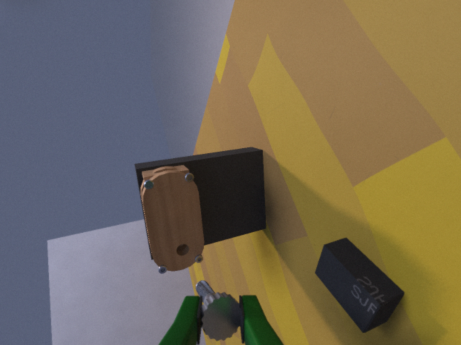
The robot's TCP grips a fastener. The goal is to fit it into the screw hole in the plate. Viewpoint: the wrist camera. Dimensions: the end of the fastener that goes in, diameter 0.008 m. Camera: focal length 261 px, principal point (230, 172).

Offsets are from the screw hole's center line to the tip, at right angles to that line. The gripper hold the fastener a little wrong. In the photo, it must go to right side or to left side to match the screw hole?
Left side
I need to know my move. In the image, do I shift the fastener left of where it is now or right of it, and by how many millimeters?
Left of it, 1.4 mm
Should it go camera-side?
Yes.
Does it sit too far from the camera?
Yes.
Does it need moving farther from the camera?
No.
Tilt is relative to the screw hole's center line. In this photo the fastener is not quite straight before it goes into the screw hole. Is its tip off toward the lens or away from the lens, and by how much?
Away from the lens, 17°
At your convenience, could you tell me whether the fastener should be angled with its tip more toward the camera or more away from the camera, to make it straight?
Toward
